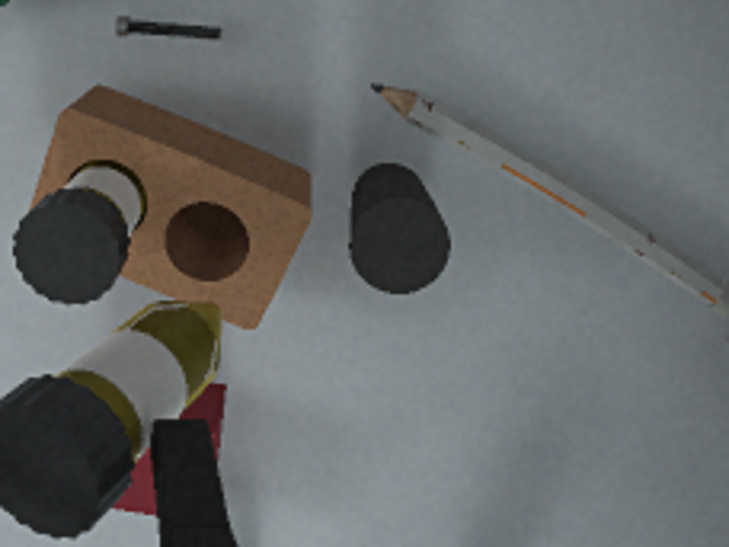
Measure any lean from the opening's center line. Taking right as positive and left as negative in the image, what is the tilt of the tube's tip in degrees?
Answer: 17°
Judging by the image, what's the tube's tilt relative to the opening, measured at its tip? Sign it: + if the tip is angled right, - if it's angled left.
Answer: 17°
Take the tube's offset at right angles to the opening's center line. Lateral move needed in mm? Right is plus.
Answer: -6 mm
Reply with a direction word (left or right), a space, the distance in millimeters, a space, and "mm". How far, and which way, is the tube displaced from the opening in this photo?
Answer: right 6 mm
